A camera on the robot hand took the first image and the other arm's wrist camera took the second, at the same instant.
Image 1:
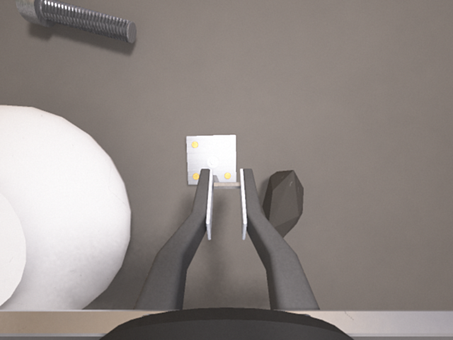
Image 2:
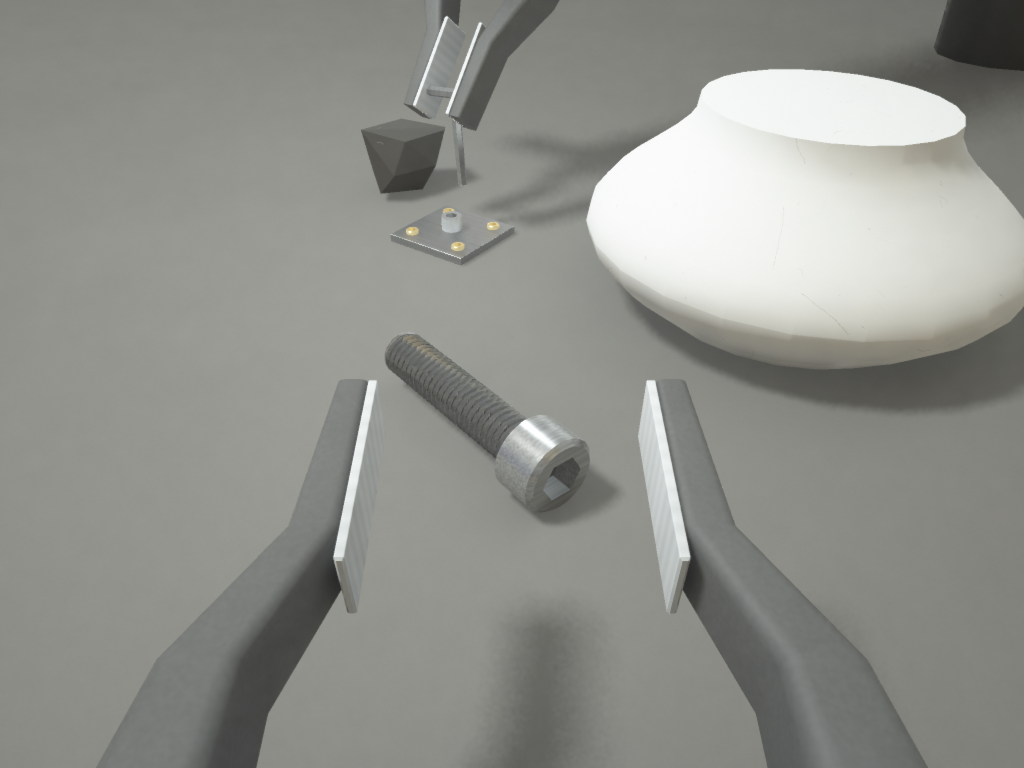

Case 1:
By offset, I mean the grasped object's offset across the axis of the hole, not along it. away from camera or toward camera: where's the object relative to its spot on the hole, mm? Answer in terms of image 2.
away from camera, 7.5 mm
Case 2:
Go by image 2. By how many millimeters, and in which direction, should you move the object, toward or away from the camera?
7.5 mm toward the camera
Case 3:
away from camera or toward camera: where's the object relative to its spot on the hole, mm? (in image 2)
away from camera, 7.5 mm
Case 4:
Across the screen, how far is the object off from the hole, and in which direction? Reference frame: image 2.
4.3 mm to the right
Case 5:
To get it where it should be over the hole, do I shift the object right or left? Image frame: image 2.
left
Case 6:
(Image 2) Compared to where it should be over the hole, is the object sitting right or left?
right
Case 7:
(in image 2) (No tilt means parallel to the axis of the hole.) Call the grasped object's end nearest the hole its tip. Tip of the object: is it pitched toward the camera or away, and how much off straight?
Toward, 3°
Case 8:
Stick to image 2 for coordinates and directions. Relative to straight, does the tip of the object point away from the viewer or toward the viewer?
toward
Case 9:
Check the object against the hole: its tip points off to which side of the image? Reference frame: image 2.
Right
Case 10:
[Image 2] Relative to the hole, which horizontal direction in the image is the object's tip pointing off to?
Right
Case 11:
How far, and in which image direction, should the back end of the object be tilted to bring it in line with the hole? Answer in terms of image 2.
4° to the right
